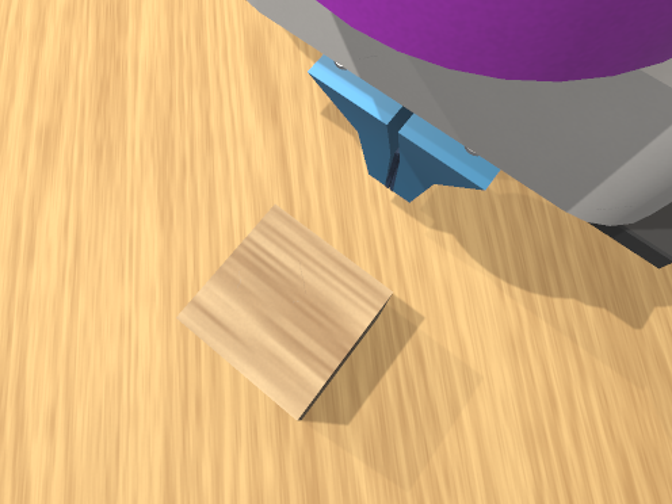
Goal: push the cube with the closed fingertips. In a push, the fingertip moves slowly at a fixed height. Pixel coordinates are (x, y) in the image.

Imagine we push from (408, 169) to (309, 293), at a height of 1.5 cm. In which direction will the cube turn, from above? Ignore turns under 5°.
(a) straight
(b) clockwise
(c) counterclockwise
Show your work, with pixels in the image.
In the image, it goes mostly down.
The center of mass is at (288, 318).
The push's line passes through the center of mass.
Pushing down, through the center of mass, slides it with almost no turn.
Answer: a
